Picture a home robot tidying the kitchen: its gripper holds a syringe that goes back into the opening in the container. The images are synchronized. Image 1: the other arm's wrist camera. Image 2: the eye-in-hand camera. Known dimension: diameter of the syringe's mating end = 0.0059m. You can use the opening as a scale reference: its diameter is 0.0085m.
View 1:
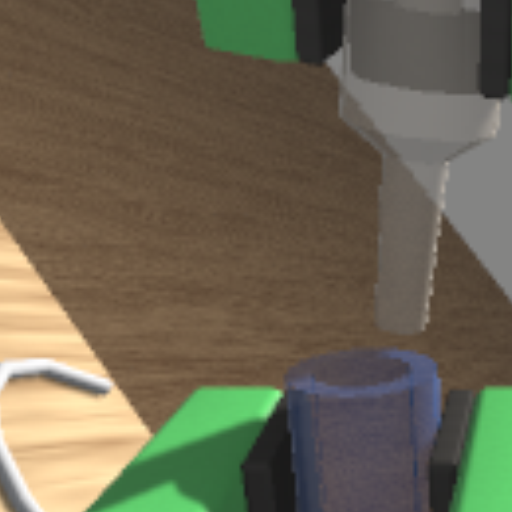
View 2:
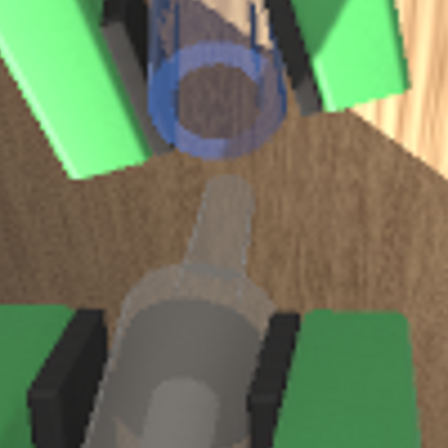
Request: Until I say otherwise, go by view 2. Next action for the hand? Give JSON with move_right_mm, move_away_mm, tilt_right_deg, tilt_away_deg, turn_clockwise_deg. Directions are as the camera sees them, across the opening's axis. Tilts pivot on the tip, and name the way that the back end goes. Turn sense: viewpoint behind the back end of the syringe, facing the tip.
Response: {"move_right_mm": -0.9, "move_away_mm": -9.7, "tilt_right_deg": 9, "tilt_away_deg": 0, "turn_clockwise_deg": 0}
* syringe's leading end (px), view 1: (400, 325)
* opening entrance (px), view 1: (362, 371)
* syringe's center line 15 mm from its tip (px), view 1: (414, 169)
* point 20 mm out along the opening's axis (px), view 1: (345, 141)
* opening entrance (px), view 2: (217, 102)
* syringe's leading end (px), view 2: (230, 193)
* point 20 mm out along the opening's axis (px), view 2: (221, 233)
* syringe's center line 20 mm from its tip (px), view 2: (200, 329)
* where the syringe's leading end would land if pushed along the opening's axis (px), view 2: (229, 185)
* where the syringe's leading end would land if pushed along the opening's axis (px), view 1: (401, 338)
